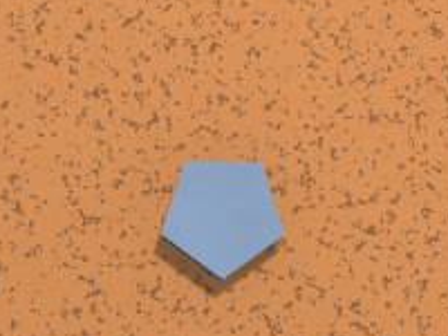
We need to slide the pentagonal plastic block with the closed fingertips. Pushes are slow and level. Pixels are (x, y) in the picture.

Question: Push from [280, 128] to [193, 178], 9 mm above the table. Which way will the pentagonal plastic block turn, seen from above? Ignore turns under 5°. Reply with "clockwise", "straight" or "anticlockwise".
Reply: anticlockwise

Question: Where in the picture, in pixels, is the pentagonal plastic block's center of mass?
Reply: [221, 216]
